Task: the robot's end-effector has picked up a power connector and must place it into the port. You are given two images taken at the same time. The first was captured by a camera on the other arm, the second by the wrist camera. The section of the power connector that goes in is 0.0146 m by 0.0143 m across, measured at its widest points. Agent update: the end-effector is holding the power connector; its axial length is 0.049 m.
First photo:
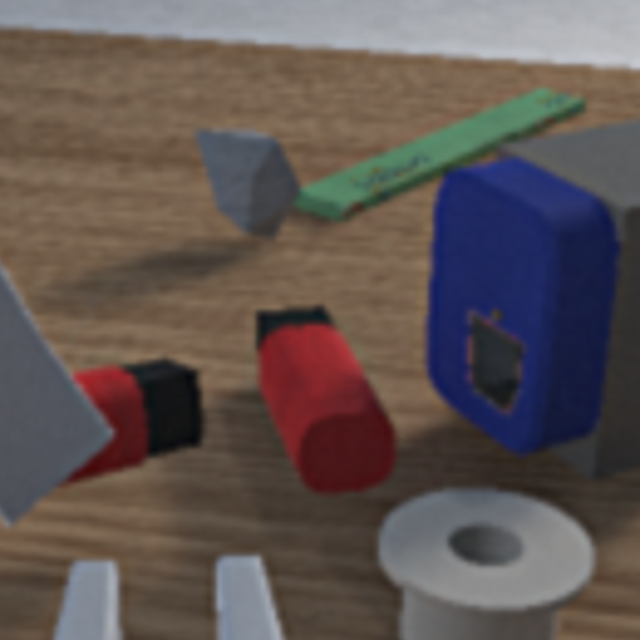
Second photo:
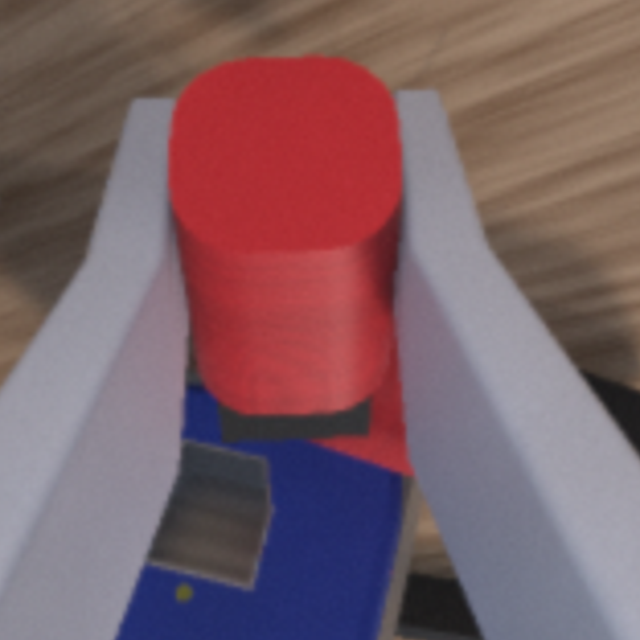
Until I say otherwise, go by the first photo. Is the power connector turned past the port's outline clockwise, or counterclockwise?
counterclockwise
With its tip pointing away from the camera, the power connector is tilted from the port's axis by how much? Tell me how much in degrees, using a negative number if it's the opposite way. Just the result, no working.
-2
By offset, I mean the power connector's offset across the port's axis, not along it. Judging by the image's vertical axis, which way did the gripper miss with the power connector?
Up
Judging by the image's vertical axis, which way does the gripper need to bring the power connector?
Down
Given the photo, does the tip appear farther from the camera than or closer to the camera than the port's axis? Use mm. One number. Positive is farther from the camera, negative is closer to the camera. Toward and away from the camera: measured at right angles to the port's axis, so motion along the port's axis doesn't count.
12
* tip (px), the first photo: (186, 401)
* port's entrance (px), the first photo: (493, 365)
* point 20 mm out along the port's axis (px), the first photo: (404, 388)
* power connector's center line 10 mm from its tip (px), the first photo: (135, 413)
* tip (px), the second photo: (294, 369)
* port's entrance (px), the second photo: (207, 510)
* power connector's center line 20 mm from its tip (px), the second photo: (291, 292)
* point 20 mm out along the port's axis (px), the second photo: (193, 459)
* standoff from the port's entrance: 57 mm
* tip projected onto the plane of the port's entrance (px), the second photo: (315, 533)
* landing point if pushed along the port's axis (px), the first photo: (450, 337)
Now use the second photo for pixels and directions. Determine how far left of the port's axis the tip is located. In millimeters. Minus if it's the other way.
-13
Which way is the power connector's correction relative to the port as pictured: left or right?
Left
